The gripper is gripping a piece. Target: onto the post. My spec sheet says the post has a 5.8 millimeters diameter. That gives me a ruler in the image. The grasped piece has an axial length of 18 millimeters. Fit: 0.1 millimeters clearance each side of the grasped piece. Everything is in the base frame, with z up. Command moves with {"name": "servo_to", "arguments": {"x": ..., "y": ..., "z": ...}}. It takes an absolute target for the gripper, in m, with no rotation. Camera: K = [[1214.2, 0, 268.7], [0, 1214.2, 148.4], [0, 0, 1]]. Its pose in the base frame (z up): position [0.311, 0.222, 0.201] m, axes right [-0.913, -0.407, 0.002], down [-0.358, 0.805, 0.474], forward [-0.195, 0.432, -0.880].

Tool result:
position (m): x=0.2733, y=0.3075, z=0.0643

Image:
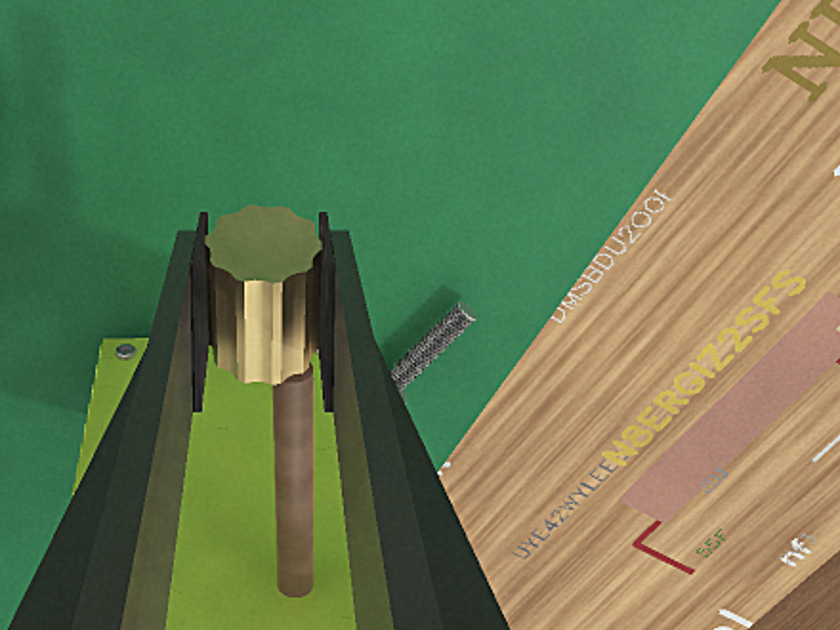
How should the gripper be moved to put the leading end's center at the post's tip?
{"name": "servo_to", "arguments": {"x": 0.2681, "y": 0.3093, "z": 0.0642}}

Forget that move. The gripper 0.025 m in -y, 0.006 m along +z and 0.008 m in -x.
{"name": "servo_to", "arguments": {"x": 0.2653, "y": 0.2825, "z": 0.0703}}
